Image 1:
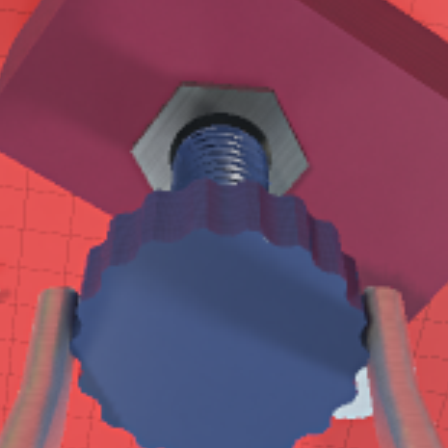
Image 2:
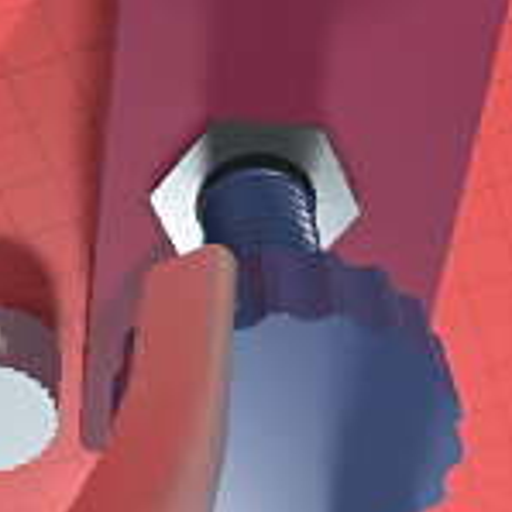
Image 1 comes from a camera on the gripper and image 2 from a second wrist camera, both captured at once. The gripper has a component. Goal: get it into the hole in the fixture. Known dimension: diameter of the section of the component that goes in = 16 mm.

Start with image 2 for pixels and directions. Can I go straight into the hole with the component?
Yes. It's lined up and straight, so guide it straight in.
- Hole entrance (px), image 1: (220, 158)
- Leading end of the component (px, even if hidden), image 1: (220, 164)
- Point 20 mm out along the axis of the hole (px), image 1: (220, 225)
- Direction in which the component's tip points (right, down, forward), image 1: [0.00, -0.43, 0.90]
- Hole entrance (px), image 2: (256, 205)
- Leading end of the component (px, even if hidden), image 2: (256, 213)
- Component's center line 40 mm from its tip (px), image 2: (284, 411)
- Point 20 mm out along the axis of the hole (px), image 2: (268, 292)
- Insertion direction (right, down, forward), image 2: [-0.10, -0.48, 0.87]
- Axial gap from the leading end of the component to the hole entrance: 2.0 mm
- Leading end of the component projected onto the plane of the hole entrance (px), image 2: (255, 206)
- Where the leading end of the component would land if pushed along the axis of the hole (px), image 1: (220, 158)
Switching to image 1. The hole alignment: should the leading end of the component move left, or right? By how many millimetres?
0.0 mm
